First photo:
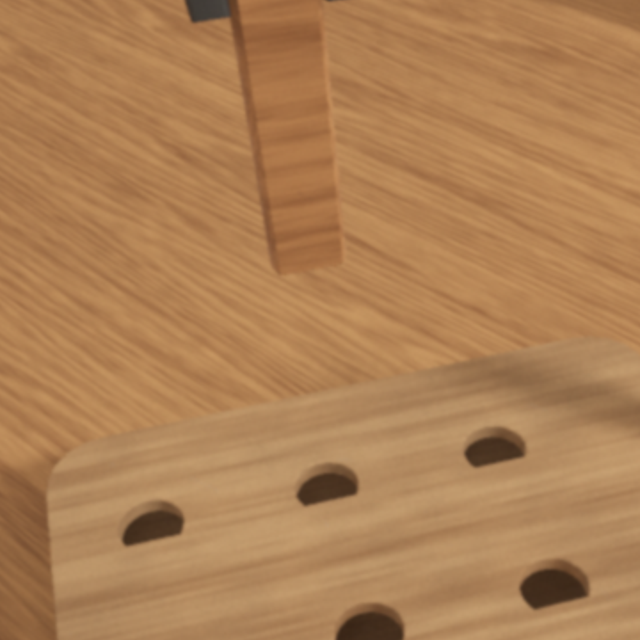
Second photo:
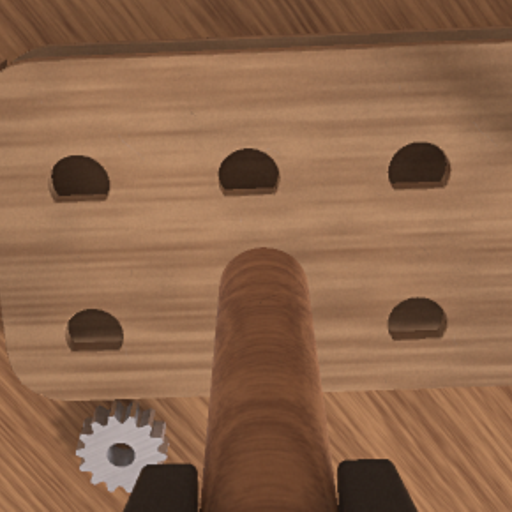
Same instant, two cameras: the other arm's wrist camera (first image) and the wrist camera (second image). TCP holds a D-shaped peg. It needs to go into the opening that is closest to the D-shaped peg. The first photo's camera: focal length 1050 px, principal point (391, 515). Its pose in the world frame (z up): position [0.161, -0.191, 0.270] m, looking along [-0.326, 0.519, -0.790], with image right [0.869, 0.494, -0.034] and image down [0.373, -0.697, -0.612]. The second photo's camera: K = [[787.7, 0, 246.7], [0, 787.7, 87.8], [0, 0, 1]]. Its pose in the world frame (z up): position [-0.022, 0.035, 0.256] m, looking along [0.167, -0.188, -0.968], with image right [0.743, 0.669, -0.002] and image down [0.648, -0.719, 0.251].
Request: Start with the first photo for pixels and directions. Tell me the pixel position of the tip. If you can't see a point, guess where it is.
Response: (308, 258)

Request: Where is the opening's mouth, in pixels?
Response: (326, 486)

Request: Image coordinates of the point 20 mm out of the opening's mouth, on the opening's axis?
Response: (320, 441)

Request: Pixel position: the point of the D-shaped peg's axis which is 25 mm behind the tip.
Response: (296, 169)

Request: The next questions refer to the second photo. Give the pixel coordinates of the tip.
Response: (263, 286)

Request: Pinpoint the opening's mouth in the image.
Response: (248, 178)

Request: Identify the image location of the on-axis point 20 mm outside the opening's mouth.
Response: (248, 203)

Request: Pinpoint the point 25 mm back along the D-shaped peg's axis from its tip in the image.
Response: (265, 355)

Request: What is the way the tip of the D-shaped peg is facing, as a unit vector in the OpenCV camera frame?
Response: [0.01, -0.25, 0.97]

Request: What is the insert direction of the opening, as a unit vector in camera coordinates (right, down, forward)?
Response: [0.00, -0.25, 0.97]

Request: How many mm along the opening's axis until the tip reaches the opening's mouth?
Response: 79 mm

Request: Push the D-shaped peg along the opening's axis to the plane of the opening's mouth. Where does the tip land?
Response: (258, 159)

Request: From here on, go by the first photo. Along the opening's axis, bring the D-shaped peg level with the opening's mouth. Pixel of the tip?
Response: (333, 468)

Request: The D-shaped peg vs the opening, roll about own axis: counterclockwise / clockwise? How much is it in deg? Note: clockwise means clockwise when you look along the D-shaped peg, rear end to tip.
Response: 1 degree clockwise

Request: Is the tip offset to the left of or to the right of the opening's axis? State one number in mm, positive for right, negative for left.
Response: 3

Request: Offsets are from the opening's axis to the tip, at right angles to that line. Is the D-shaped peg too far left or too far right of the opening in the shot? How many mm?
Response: Right, 3 mm

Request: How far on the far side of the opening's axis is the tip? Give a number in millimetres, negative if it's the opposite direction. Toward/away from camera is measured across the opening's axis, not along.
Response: 7

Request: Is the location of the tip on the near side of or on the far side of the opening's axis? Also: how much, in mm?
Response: 7 mm to the far side

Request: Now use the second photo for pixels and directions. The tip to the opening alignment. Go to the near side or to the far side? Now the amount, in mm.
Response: 6 mm to the far side
